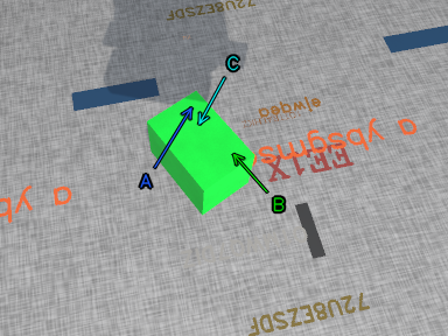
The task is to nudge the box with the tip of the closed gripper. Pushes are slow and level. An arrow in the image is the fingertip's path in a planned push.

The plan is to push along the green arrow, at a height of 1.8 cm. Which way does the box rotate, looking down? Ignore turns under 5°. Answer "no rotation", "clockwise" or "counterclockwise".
counterclockwise
